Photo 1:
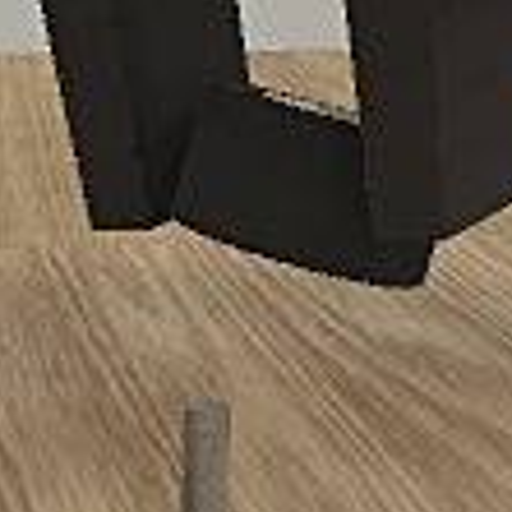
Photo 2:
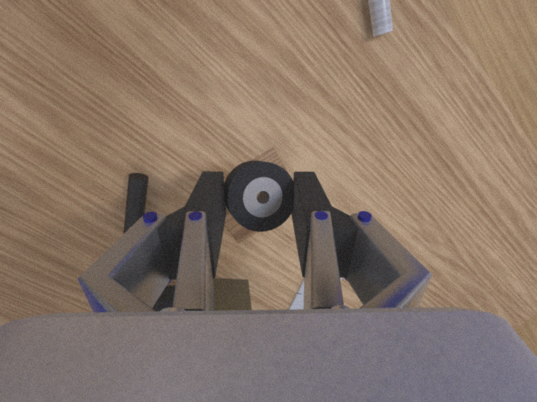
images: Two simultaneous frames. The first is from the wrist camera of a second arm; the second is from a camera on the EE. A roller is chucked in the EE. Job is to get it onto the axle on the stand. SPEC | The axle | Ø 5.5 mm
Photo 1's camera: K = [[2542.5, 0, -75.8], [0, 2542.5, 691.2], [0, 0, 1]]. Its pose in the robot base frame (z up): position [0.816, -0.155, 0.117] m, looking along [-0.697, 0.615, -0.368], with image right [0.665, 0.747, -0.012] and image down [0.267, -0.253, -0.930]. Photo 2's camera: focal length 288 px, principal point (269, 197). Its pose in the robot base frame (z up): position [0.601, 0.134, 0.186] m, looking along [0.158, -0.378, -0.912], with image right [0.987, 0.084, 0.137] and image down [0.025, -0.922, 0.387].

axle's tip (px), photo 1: (207, 405)
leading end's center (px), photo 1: (294, 252)
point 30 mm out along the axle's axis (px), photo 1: (214, 143)
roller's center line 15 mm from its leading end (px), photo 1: (332, 130)
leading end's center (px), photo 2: (254, 192)
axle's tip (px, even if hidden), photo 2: (262, 221)
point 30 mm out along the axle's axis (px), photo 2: (269, 249)
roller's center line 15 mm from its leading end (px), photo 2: (262, 196)
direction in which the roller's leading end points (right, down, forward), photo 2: [-0.28, -0.16, 0.95]
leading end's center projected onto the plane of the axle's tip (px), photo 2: (252, 183)
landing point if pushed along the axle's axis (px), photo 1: (290, 359)
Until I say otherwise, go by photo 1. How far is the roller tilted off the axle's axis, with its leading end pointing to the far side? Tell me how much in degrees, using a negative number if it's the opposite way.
-5.4
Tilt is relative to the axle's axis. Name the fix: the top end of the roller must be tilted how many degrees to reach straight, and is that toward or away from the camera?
5.4 degrees toward the camera
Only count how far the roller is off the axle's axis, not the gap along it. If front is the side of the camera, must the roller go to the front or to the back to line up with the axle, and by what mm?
To the front, 22.2 mm.
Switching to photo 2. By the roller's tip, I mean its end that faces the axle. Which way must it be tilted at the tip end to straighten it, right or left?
right
